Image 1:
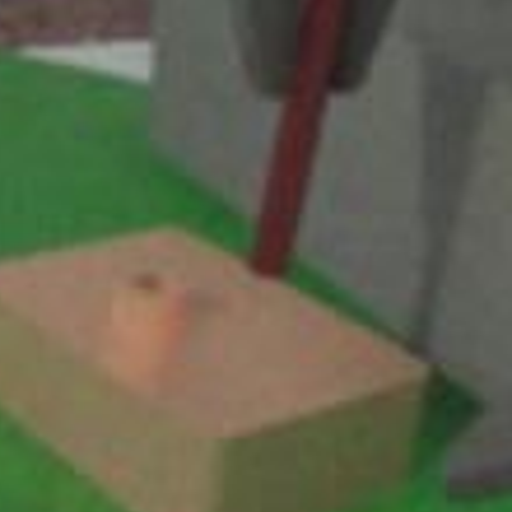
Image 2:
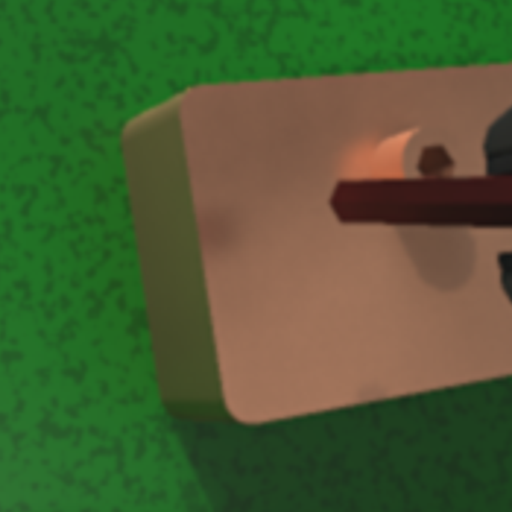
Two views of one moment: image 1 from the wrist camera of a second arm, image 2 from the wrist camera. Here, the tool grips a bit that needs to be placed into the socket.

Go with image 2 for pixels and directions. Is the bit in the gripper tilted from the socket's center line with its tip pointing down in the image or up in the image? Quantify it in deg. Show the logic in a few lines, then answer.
Tip at (347, 201)
30 mm back along its center line: (498, 201)
If it were straight, that would be at (499, 162)
The difference has a component of 37.7 px down in the image
At about 9.0 px/mm, that's 37.7 / 9.0 = 4.2 mm
Its back end leans asin(4.2 / 30) = 8° that way, so its tip points up in the image
Answer: up, 8 degrees
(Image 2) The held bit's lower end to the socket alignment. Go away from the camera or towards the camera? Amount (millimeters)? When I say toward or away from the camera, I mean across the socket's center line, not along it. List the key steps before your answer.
Image 2: tip at (347, 201), socket at (436, 166)
Image 1: tip at (266, 273), socket at (152, 282)
Let g be the gap along the axis, d the offset away from image 2's camera, and s the offset downward in image 2
s ≈ 1.6 mm
In image 2 it looks -12.2 mm out along the axis: 0.63 g + 0.78 d - 0.01 s = -12.2
In image 1 it looks 2.6 mm out along the axis: 0.92 g + 0.28 d + 0.27 s = 2.6
Solving: g = 9.4 mm, d = -23.2 mm
Answer: away, 23.2 mm
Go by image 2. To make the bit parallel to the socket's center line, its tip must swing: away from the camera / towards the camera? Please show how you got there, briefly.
Tip at (347, 201)
30 mm back along its center line: (498, 201)
If it were straight, that would be at (499, 162)
The difference has a component of 9.6 px towards the camera
At about 7.12 px/mm, that's 9.6 / 7.12 = 1.3 mm
Its back end leans asin(1.3 / 30) = 2° that way, so its tip points away from the camera
Answer: towards
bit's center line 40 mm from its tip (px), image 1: (322, 21)
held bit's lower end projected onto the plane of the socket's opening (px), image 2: (310, 210)
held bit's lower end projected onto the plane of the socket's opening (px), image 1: (260, 328)
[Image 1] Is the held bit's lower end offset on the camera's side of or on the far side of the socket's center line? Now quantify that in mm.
camera's side, 14.6 mm
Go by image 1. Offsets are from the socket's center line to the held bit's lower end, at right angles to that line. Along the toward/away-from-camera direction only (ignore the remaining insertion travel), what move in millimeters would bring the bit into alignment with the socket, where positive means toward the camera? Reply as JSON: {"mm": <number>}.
{"mm": -14.6}
